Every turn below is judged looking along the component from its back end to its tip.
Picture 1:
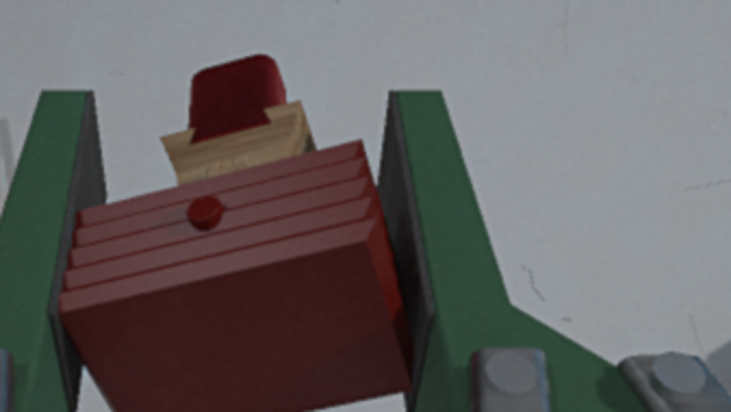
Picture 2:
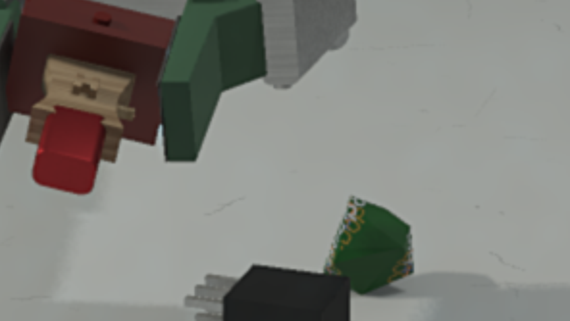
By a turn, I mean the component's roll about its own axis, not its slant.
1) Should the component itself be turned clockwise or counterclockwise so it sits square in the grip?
Clockwise

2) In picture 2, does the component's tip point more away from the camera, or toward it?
Toward
